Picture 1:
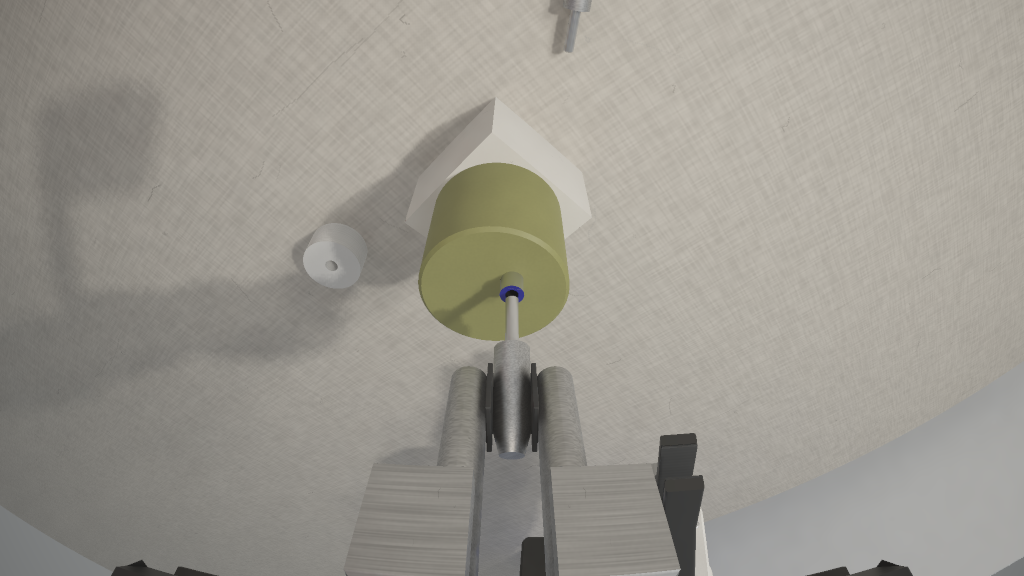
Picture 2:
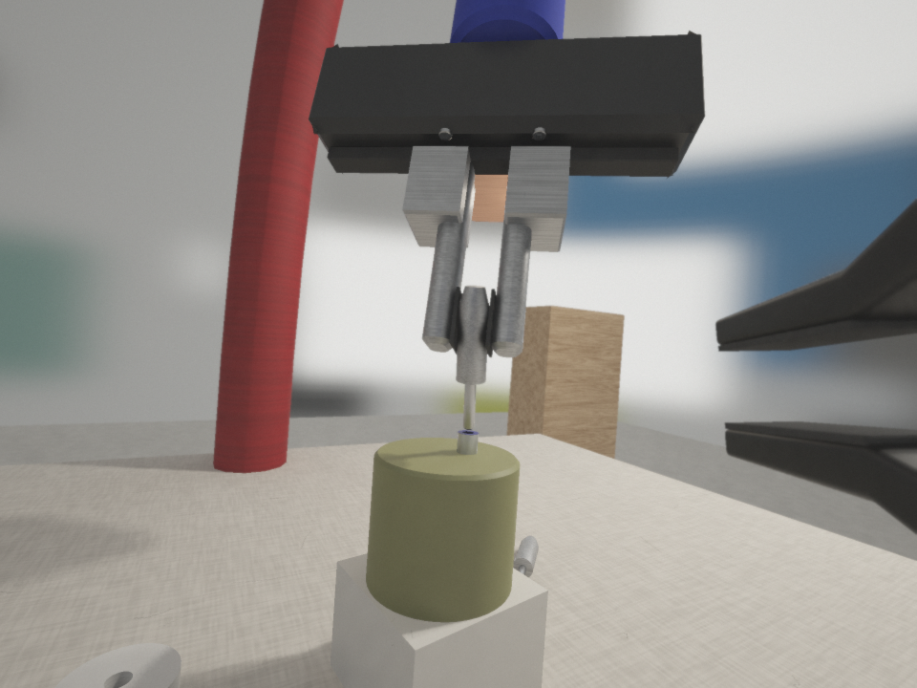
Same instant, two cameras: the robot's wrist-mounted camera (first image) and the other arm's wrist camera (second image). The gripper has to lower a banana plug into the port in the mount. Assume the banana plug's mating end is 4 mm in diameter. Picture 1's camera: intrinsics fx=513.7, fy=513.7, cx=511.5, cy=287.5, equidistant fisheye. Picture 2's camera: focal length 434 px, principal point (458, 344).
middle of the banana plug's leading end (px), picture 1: (512, 298)
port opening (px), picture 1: (511, 294)
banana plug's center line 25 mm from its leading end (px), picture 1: (512, 370)
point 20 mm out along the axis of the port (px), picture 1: (511, 342)
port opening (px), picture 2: (468, 432)
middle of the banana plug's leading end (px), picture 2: (468, 428)
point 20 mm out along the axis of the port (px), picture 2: (472, 376)
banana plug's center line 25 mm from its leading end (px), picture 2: (471, 360)
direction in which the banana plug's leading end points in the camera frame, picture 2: [-0.04, 0.97, 0.22]
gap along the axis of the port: 1.5 mm
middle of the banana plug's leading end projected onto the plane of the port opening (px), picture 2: (468, 432)
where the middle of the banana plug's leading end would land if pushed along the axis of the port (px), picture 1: (512, 294)
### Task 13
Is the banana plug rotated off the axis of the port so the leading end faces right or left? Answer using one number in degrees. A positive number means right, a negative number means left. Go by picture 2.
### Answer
1
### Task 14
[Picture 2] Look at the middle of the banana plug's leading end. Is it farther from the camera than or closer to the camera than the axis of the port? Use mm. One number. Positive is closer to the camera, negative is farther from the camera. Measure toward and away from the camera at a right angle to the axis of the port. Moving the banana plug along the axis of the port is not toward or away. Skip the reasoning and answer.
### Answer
0.0
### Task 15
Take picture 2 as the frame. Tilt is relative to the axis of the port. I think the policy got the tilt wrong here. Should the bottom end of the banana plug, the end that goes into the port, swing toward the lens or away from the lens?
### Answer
toward
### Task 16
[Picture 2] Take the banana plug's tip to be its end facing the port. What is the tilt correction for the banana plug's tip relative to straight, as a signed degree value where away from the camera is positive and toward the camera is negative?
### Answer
-13°
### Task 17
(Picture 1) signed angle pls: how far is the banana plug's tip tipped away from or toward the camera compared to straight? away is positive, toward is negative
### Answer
-13°
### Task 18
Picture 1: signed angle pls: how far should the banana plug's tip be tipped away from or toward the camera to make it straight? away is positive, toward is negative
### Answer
+13°
